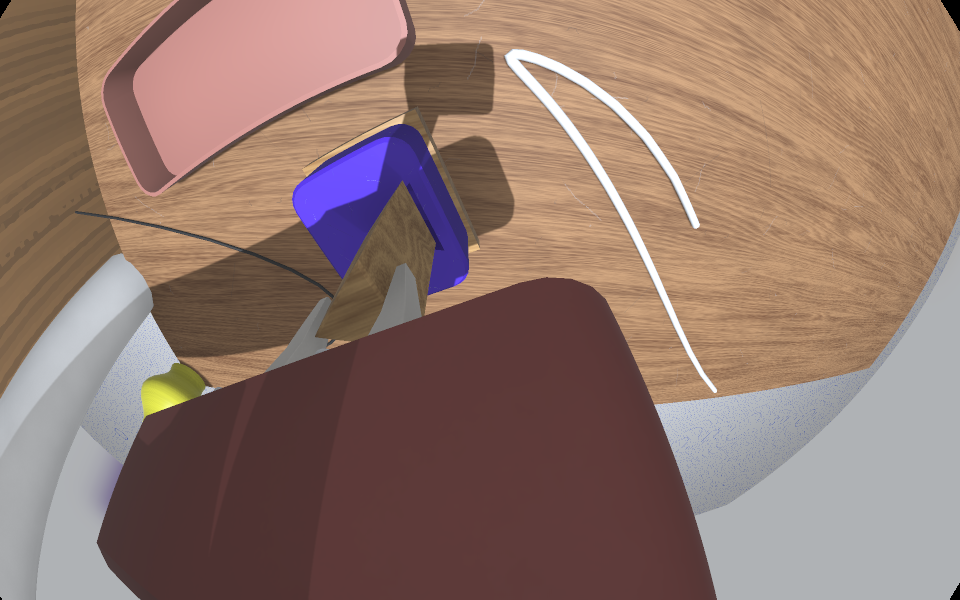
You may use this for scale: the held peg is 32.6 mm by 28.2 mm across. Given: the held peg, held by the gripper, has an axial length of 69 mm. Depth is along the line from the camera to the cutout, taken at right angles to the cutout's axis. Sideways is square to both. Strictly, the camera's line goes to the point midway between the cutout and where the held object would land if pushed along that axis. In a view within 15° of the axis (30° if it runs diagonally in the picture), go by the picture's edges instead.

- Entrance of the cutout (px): (406, 226)
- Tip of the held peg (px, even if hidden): (401, 220)
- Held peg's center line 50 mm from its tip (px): (376, 282)
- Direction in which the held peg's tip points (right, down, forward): [-0.02, -0.61, 0.79]
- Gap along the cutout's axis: 2.1 mm
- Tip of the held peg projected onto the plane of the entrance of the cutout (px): (401, 218)
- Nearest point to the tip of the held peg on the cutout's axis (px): (405, 228)
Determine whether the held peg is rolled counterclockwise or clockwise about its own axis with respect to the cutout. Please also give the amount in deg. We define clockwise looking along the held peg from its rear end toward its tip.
Counterclockwise, 1 degree
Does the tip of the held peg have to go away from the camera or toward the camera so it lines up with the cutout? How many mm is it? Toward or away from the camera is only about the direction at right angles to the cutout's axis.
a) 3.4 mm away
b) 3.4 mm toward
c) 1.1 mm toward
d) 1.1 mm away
a
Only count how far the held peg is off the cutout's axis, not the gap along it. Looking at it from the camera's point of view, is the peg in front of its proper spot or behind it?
front
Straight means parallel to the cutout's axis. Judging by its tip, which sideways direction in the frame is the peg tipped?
Right
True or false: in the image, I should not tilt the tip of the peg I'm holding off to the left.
False
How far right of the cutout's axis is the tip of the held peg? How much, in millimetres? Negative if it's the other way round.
-3.2
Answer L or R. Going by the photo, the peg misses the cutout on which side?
L
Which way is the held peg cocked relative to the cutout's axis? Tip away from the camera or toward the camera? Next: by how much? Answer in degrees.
Away, 2 degrees
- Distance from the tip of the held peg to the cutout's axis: 4.7 mm
